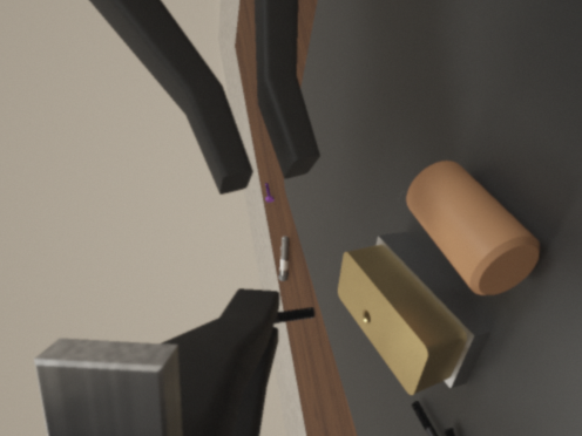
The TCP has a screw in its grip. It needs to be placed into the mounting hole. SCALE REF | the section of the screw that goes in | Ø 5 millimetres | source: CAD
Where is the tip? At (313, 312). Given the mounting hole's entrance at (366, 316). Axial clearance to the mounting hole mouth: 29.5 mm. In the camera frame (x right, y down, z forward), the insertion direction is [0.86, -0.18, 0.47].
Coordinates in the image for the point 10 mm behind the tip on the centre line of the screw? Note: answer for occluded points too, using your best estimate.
(291, 315)

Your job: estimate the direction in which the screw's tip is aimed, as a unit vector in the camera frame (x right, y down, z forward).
[0.90, -0.06, 0.44]

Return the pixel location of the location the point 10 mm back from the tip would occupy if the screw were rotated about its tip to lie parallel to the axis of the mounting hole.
(291, 318)

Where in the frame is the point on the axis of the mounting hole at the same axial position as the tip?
(311, 334)

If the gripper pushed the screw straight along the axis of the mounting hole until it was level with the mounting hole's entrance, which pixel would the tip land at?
(371, 295)

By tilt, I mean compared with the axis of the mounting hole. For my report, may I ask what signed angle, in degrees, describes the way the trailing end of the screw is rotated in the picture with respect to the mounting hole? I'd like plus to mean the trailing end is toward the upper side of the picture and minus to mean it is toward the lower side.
+7°

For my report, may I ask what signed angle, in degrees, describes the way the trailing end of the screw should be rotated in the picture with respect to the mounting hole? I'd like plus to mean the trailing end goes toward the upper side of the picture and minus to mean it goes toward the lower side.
-7°

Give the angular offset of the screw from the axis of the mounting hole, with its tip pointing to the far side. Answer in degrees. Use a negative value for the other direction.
-1

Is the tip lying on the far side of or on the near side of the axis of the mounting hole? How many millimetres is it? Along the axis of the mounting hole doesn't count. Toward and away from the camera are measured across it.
10 mm to the near side

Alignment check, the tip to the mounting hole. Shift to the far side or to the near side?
Far side

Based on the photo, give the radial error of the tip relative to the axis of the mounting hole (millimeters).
14
